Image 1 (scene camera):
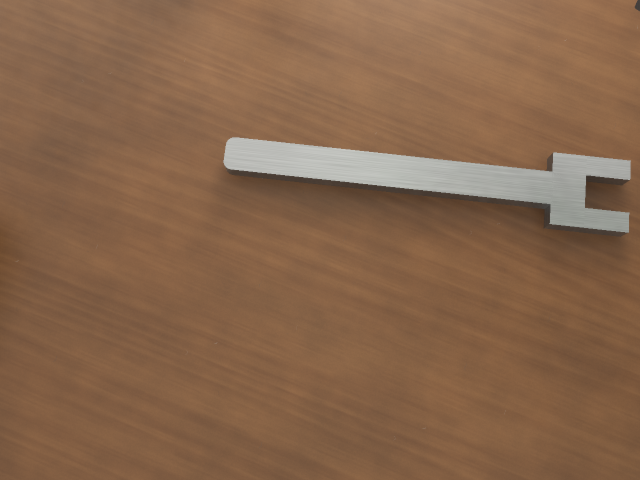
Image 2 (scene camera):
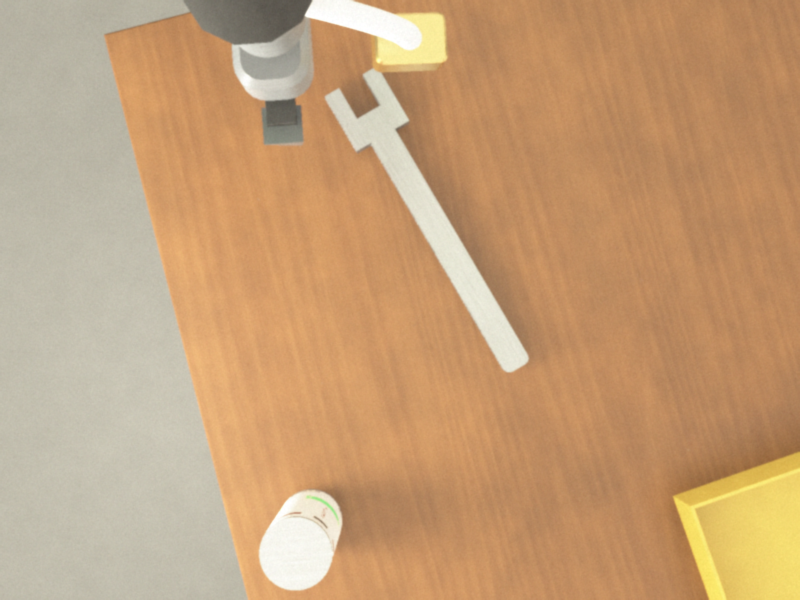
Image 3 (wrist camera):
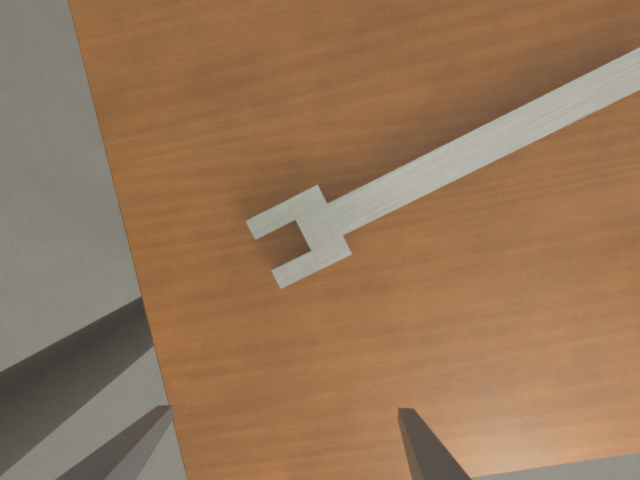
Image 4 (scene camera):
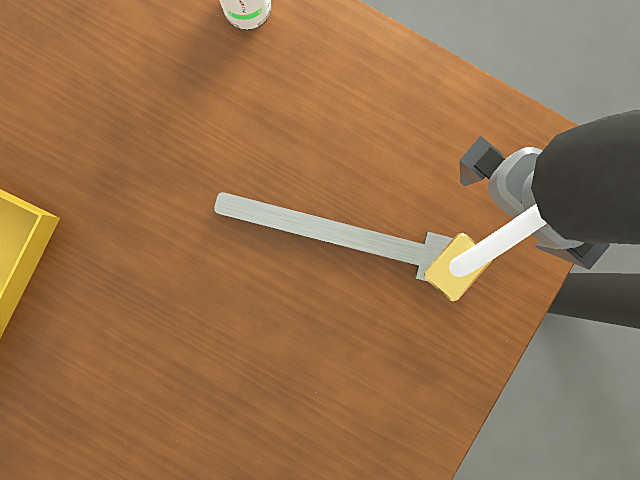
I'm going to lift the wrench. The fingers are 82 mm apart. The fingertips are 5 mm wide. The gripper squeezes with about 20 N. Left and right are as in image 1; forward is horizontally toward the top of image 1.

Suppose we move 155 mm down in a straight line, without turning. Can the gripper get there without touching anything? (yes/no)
no
